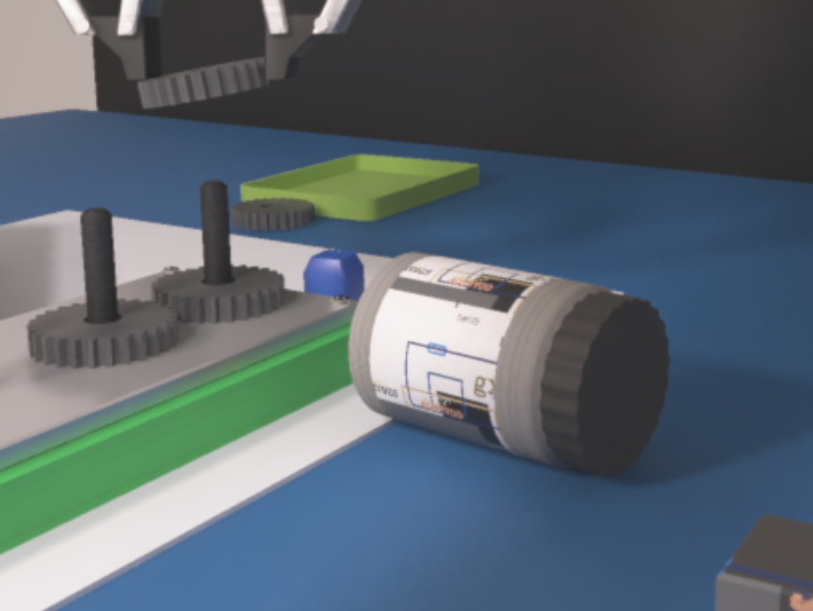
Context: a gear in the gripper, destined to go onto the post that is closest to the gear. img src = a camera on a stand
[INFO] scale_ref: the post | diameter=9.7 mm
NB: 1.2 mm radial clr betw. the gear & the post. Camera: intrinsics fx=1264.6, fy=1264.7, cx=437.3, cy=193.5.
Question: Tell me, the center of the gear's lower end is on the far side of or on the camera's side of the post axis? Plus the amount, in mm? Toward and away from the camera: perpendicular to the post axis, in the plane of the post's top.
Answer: Unclear from this view: probably between 2.0 mm to the camera's side and 11.0 mm to the far side. I'd look again from closer, or from another side.
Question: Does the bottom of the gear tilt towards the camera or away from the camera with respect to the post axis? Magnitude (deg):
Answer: 3° towards
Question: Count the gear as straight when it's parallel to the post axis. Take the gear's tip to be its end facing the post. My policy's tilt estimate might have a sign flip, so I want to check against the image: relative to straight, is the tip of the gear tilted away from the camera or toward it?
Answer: The tip is tilted toward the camera.
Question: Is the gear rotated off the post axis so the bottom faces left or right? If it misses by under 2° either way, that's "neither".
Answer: right
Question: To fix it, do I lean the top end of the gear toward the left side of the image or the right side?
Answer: Right side
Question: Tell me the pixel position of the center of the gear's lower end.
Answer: (210, 94)
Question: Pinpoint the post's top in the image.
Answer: (213, 181)
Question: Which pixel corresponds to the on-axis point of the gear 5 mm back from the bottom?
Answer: (207, 80)
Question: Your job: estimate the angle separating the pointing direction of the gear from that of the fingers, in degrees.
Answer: 11
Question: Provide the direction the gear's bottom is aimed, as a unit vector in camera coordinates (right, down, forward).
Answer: [0.19, 0.97, 0.16]
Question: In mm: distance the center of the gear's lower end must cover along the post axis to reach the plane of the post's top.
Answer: 30.3 mm
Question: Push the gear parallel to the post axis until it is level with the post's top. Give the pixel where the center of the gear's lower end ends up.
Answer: (214, 180)
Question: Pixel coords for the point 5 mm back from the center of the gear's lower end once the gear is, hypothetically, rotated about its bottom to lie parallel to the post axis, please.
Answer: (209, 80)
